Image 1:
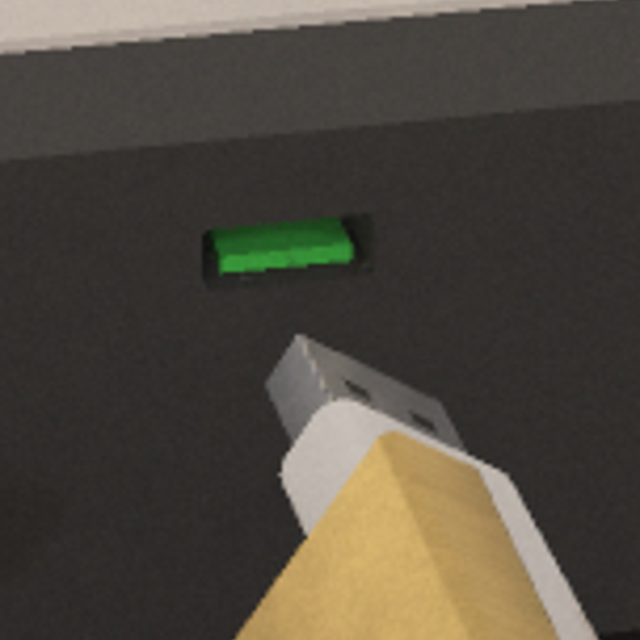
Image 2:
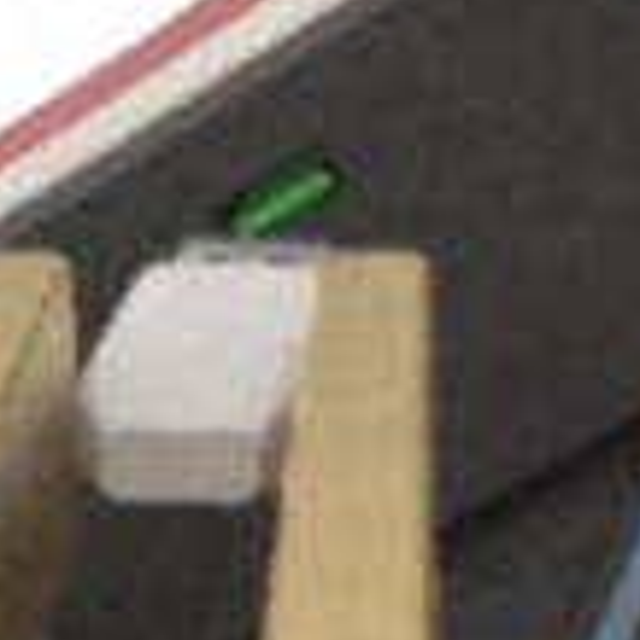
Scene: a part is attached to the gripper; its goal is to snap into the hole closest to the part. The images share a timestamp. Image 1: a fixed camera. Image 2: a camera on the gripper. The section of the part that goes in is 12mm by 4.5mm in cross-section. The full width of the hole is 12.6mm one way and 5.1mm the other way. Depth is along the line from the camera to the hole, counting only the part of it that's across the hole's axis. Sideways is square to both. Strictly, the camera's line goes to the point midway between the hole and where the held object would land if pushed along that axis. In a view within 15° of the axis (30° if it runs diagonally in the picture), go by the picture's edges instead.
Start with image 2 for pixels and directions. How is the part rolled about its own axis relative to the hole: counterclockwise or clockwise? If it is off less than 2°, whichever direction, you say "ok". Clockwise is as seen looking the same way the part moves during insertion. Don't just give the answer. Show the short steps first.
Across its tip, its midline runs from [185, 267] to [331, 268]
Matched to the hole, that would run from [198, 304] to [319, 230]
So it's rolled about 33° clockwise
=> clockwise
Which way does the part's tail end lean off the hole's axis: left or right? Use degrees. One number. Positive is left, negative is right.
2
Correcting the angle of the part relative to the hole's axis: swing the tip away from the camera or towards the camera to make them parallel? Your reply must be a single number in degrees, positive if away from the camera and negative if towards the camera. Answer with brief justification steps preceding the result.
If it were straight, the part would be seen about 19° from end-on
It's seen about 18° from end-on
Its tail end leans 19 - 18 = 1° towards the camera, so its tip points away from the camera
=> -1
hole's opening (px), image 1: [288, 253]
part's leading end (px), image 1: [352, 393]
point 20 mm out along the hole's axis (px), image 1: [354, 397]
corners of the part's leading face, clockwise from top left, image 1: [297, 331], [442, 401], [407, 454], [262, 384]
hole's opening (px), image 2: [276, 199]
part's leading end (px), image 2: [258, 268]
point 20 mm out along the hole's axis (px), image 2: [258, 270]
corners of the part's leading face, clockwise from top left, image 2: [184, 240], [331, 242], [332, 295], [186, 293]
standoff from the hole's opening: 19.5 mm
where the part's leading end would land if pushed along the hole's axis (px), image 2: [276, 198]
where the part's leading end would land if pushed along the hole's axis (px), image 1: [288, 252]
